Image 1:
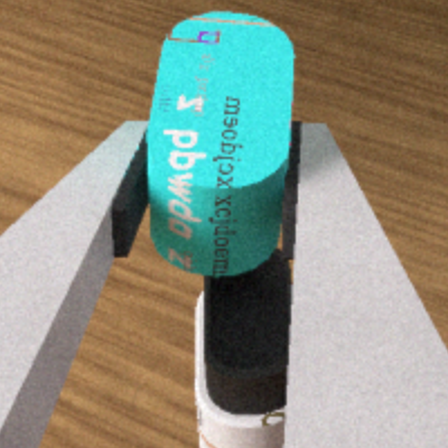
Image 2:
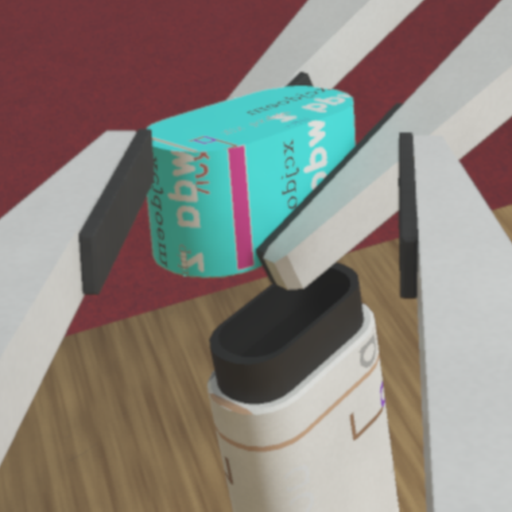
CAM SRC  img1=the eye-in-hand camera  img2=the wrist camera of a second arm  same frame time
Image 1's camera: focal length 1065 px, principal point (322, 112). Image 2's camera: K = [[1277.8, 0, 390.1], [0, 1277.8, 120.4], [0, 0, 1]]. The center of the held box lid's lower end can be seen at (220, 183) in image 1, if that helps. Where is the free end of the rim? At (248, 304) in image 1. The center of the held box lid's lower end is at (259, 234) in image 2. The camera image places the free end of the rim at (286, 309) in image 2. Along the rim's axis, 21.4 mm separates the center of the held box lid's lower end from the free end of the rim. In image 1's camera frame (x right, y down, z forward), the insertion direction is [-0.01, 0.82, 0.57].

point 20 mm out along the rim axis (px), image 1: (245, 215)
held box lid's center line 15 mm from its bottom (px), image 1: (222, 119)
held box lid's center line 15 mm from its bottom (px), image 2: (253, 150)
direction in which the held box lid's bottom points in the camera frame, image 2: [0.04, 0.95, 0.30]
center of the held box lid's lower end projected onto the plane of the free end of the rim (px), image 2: (277, 336)
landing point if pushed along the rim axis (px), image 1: (225, 278)

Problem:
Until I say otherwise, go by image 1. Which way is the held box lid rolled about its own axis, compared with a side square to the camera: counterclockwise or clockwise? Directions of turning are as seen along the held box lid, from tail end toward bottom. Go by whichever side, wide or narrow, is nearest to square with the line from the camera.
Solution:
clockwise

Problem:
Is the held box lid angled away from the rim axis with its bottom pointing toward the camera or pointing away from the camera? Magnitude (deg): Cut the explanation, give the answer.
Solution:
away, 10°

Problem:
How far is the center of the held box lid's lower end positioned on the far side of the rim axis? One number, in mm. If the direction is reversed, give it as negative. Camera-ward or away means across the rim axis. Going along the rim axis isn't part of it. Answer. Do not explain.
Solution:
6.9

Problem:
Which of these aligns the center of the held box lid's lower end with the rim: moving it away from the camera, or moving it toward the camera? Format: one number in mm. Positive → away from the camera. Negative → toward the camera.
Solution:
-6.9

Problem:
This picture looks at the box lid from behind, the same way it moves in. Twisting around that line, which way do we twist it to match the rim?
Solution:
Counterclockwise.

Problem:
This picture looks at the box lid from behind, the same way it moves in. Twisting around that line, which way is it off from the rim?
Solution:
Clockwise.

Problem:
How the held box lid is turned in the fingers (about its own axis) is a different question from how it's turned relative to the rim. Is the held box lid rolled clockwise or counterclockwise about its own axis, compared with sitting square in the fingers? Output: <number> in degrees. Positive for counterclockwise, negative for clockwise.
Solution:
0
